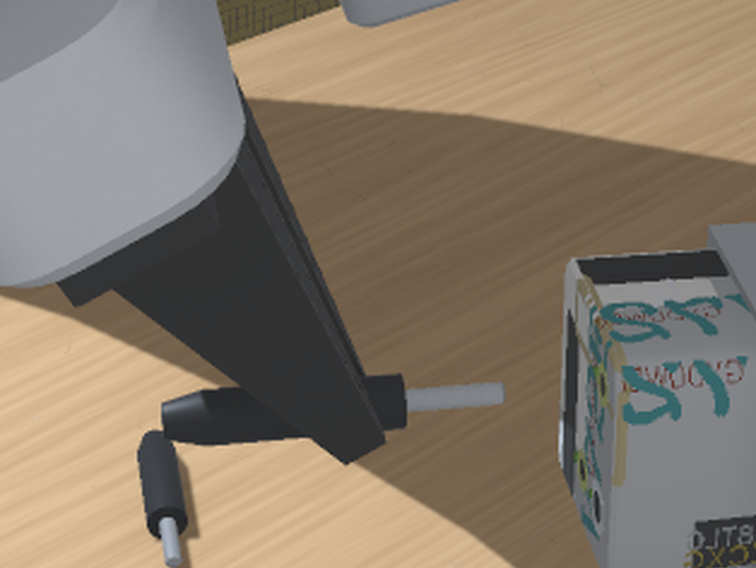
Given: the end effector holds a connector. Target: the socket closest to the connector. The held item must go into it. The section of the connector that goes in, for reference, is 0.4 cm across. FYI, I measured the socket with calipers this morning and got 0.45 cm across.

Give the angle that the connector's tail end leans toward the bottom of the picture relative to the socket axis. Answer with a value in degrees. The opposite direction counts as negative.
0
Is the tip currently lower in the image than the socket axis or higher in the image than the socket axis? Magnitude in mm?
0 mm
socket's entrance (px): (602, 384)
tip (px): (504, 392)
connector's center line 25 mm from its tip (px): (362, 404)
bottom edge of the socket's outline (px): (603, 397)
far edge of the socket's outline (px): (600, 385)
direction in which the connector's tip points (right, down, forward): [0.94, -0.06, 0.35]
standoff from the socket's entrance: 18 mm
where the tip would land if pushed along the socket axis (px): (602, 384)
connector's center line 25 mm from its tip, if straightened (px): (362, 404)
